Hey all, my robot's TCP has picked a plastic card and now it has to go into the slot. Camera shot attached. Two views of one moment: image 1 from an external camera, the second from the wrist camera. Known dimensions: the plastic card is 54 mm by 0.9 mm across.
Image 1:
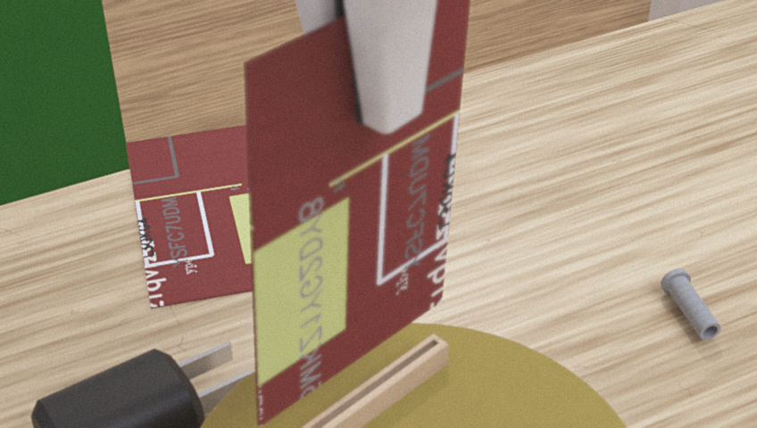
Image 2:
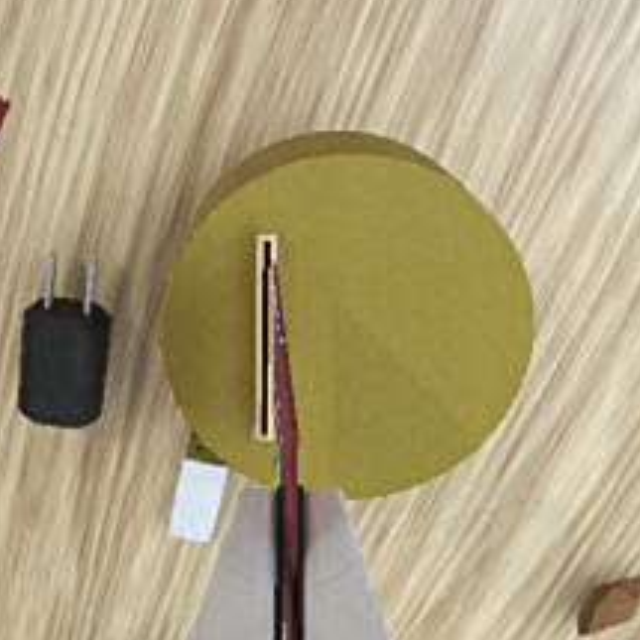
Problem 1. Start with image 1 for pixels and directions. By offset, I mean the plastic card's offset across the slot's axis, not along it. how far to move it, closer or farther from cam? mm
farther, 2 mm

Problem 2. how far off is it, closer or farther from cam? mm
closer, 2 mm

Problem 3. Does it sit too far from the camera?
No.

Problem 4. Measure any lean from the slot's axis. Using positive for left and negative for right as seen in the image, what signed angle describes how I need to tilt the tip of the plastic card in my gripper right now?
-3°

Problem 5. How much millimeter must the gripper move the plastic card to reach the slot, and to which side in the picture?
1 mm to the left
